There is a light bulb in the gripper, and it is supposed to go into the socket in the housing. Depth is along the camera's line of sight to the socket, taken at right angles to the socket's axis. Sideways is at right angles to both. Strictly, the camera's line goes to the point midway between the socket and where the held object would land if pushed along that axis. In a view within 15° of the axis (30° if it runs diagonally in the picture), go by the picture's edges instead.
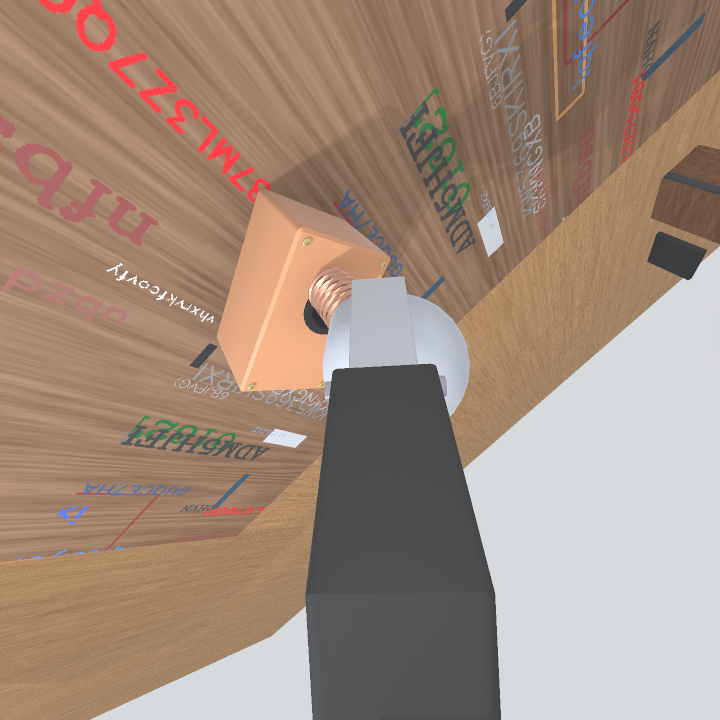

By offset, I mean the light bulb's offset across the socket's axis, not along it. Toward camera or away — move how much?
13.5 mm away from the camera.

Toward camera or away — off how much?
13.5 mm toward the camera.
